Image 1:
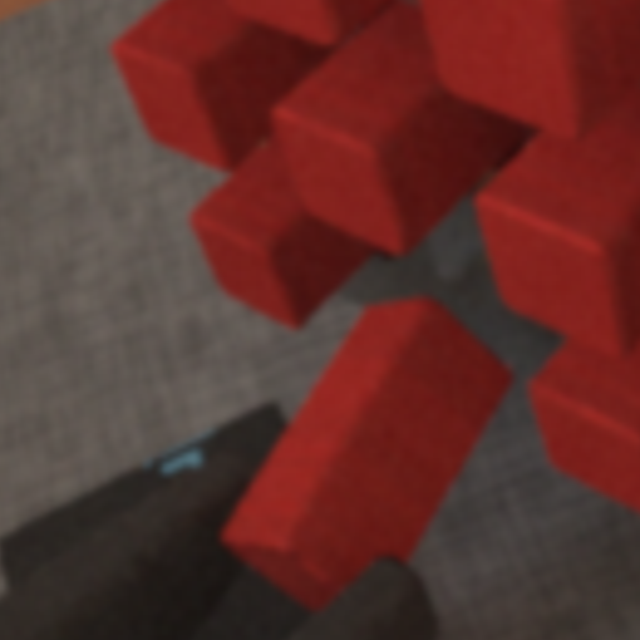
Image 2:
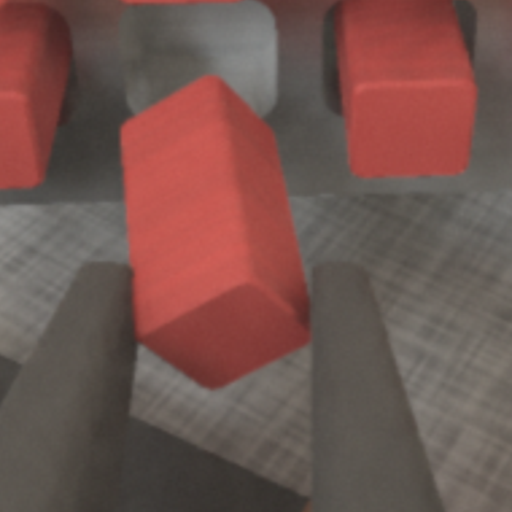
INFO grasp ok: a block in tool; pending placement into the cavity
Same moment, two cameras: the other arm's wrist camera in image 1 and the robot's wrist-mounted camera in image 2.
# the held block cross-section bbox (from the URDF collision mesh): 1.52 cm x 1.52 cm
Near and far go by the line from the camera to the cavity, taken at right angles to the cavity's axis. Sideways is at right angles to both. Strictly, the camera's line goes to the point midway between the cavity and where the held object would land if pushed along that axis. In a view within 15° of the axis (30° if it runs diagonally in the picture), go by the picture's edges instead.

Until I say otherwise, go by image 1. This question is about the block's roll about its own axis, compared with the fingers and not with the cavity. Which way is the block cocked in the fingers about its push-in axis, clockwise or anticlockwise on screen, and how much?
anticlockwise, 30.8°

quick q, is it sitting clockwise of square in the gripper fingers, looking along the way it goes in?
no

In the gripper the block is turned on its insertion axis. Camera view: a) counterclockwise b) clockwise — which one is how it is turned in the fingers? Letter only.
a

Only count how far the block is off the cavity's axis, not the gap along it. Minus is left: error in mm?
2 mm

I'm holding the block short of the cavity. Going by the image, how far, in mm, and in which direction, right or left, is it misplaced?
2 mm, right

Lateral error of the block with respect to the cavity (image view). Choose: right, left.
Right

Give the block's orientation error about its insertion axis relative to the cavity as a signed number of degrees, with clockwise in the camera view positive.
-31.5°

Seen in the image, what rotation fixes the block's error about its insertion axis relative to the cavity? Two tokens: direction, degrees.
clockwise 31.5

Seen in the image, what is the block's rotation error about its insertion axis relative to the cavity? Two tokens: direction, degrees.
anticlockwise 31.5

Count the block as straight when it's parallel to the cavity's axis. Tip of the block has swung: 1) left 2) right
1

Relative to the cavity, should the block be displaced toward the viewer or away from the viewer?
Toward the viewer

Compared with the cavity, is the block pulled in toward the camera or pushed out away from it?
Pushed out
